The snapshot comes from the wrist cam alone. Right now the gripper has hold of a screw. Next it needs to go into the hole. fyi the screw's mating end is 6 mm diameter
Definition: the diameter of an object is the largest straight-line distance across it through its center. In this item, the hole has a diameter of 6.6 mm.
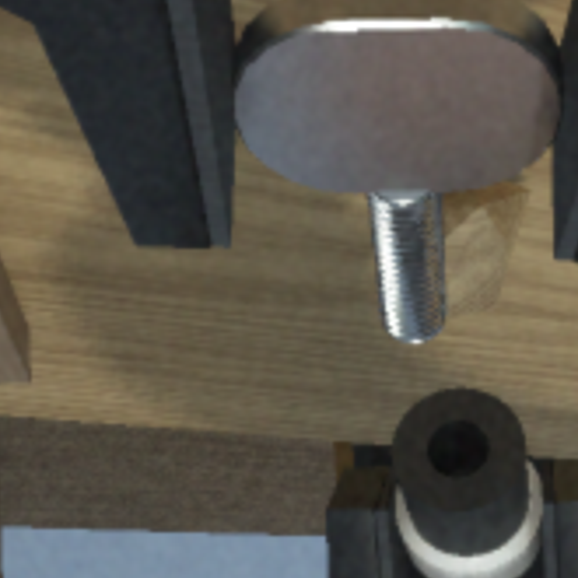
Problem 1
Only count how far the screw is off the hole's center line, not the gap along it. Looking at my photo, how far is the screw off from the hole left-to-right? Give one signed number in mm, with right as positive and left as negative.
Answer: -1.6 mm
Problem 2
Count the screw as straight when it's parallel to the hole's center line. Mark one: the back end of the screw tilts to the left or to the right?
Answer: right
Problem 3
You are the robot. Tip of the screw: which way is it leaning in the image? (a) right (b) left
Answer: b
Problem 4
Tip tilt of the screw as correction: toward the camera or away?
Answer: As correction, the tip should be tilted 5° away from the camera.
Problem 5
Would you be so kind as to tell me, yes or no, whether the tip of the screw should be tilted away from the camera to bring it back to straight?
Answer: Yes
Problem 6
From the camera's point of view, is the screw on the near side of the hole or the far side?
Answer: The far side.
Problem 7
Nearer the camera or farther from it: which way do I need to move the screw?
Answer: Nearer the camera.
